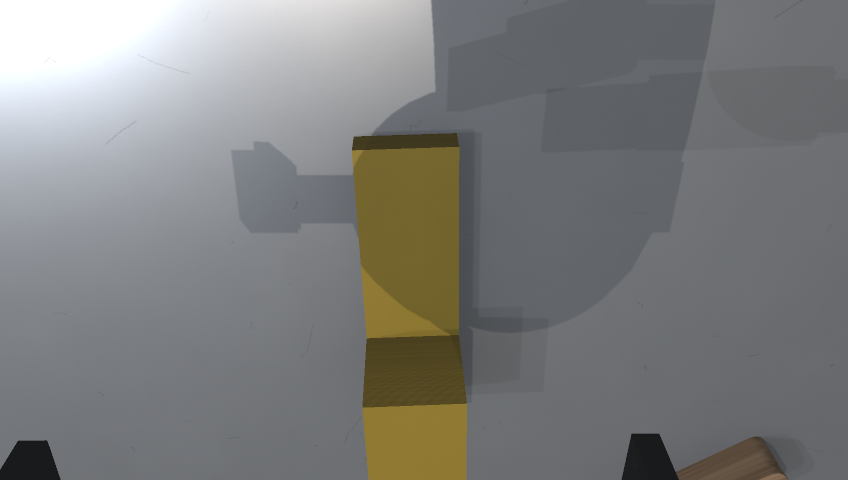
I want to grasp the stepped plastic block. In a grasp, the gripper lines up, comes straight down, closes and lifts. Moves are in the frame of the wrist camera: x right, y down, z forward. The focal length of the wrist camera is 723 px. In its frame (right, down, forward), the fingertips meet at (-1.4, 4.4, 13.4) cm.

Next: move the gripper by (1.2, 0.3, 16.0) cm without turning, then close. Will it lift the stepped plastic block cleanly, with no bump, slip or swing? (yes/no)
yes

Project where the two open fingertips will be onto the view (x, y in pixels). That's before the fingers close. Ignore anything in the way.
(290, 357) and (543, 355)

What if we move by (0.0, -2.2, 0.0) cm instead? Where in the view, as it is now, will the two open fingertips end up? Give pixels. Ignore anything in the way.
(64, 359) and (620, 355)

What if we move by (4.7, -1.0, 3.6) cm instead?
(342, 386) and (776, 382)
